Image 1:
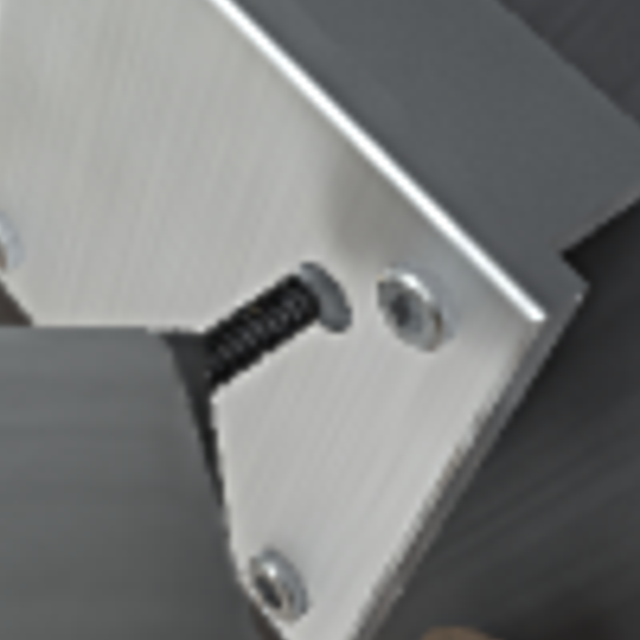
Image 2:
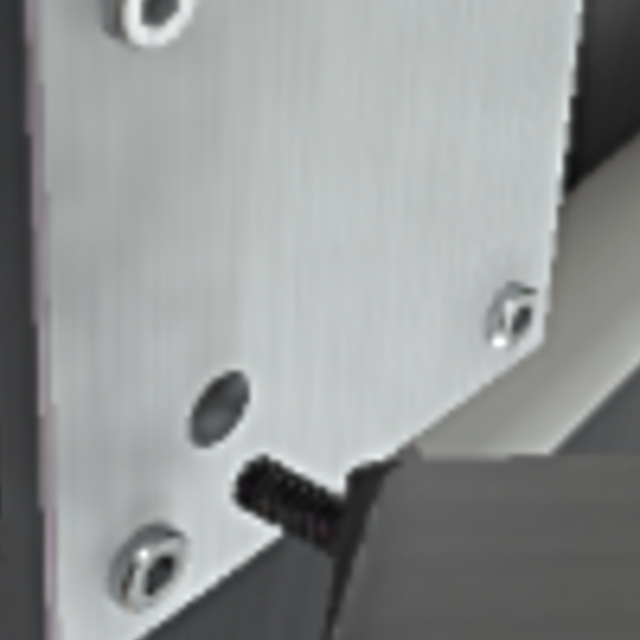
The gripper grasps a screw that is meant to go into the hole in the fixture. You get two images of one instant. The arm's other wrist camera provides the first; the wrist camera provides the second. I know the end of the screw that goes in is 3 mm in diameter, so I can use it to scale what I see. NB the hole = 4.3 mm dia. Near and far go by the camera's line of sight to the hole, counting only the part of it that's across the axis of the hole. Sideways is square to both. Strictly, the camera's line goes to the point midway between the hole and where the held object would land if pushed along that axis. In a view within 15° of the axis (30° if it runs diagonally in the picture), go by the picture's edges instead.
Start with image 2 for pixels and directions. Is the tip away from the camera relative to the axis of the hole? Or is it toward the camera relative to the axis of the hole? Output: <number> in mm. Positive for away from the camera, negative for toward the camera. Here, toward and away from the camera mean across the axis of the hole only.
+1.9

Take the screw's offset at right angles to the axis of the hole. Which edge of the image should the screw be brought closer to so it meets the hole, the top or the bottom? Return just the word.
top

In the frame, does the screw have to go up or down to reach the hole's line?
It has to go up in the frame.

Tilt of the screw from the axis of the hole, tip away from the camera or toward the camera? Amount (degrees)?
Away, 2.9°

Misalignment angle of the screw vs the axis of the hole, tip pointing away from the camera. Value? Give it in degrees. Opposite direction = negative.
+2.9

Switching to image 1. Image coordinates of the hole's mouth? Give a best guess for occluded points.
(323,297)

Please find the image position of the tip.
(304,296)

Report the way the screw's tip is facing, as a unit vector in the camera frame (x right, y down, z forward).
[0.78, -0.39, 0.49]

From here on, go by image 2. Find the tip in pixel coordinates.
(250,480)

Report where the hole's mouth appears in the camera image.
(219,409)

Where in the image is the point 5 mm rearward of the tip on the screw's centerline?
(322,518)

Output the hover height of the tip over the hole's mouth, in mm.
2.7 mm

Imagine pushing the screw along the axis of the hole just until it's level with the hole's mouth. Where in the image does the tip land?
(212,458)

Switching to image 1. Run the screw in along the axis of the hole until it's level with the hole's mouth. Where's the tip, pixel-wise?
(341,273)
